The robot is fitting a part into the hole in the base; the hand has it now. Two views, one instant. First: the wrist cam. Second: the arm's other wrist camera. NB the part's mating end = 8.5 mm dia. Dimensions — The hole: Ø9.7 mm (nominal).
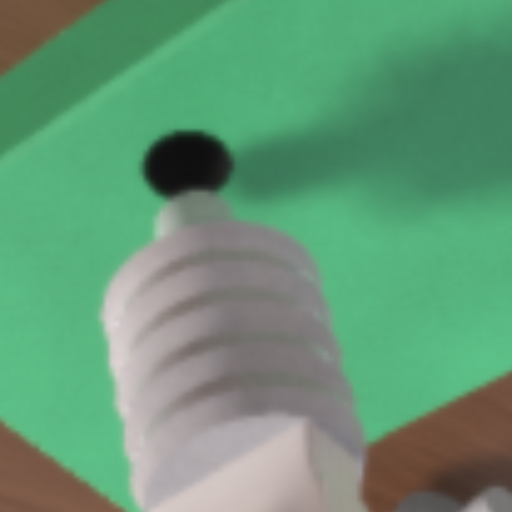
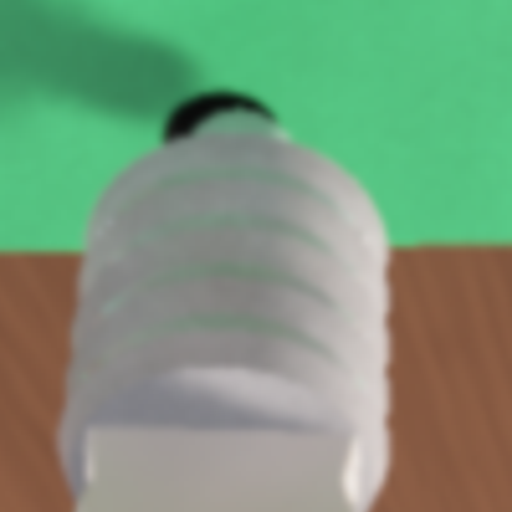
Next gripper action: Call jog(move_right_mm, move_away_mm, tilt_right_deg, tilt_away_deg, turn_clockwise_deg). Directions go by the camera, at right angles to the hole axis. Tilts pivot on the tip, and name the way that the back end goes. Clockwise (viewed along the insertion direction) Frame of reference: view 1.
jog(-0.1, -3.0, -4, -1, 0)
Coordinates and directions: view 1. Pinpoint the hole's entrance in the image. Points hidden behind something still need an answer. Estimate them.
x=187, y=167
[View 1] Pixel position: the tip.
x=194, y=220
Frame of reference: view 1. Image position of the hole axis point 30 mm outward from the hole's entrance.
x=212, y=381
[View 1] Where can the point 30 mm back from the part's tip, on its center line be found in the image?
x=243, y=441
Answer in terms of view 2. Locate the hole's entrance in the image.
x=221, y=137
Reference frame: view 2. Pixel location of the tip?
x=240, y=153
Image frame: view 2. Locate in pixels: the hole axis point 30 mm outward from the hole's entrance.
x=225, y=410
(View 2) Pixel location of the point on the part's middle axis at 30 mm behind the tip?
x=224, y=420
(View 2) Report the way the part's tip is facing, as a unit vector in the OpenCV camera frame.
[0.06, -0.78, 0.62]
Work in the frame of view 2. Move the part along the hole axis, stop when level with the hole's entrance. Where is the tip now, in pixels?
x=239, y=112
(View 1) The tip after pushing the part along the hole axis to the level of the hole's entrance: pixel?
x=191, y=188
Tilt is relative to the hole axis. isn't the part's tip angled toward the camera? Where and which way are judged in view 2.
no
